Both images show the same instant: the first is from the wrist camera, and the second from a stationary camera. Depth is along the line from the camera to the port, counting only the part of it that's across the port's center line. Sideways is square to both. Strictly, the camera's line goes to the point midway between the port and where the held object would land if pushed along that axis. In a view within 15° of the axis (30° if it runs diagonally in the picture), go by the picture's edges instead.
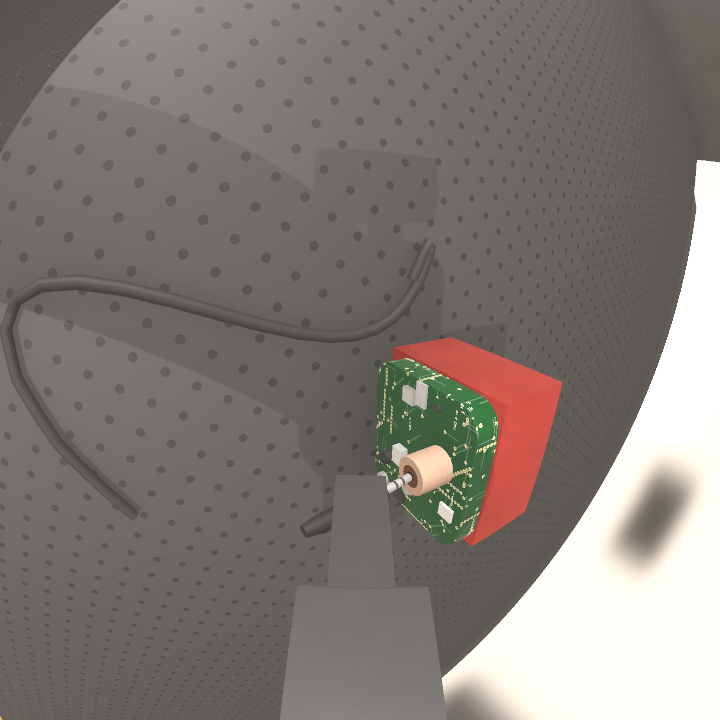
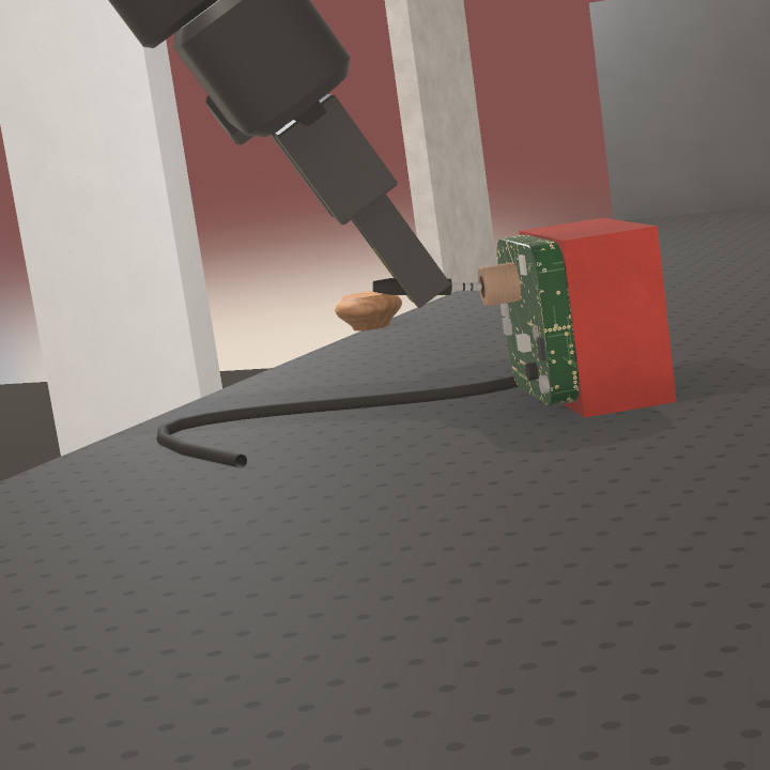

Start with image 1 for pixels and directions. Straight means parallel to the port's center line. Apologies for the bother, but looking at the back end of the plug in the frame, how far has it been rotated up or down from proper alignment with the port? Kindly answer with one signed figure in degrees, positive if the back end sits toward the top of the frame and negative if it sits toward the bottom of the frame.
-7°

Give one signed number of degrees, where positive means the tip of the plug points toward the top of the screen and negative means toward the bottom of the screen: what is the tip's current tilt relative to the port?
7

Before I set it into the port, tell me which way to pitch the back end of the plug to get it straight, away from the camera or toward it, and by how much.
Away from the camera by 6°

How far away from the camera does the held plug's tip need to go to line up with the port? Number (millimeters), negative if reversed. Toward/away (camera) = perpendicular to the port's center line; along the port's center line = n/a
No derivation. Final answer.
0
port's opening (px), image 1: (410, 476)
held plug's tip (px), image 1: (409, 476)
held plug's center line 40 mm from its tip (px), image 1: (324, 521)
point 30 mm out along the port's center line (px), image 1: (342, 501)
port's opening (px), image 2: (482, 286)
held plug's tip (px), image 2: (481, 286)
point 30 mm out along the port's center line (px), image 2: (415, 297)
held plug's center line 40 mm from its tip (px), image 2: (391, 286)
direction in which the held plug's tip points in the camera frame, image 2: [0.99, -0.01, 0.16]
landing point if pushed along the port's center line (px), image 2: (482, 286)
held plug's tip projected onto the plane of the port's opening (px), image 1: (410, 476)

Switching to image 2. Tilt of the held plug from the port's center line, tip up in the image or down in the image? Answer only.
down

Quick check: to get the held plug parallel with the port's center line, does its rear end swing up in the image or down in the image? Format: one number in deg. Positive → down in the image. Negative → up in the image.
9
